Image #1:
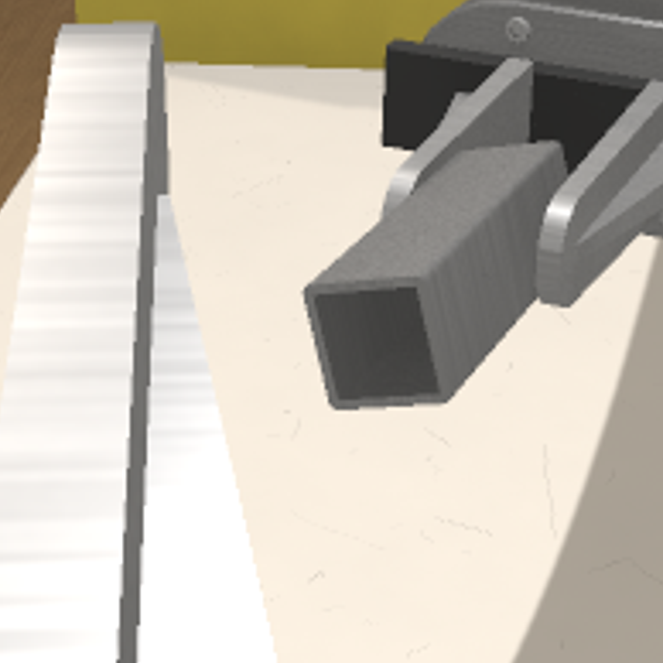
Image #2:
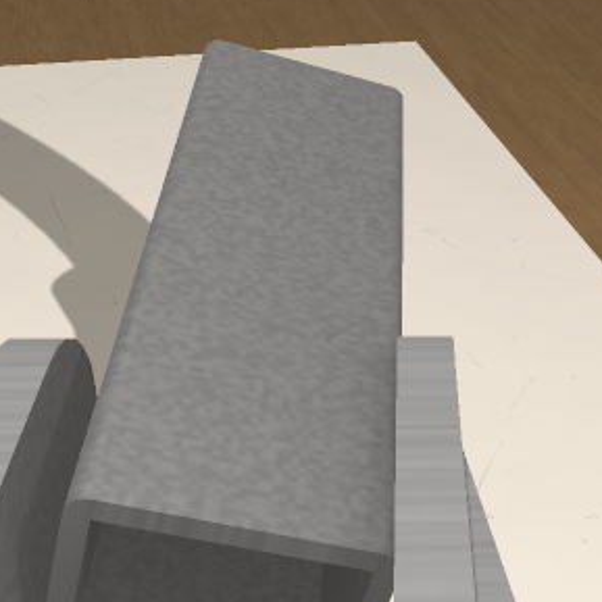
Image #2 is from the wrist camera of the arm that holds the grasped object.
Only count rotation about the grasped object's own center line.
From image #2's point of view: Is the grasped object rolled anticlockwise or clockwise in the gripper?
Clockwise
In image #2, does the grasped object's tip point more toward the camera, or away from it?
Away
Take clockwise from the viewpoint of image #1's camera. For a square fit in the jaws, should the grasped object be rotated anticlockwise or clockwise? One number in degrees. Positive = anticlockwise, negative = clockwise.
-16
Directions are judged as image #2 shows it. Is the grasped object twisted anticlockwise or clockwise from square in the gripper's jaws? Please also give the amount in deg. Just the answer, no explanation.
Clockwise, 16°
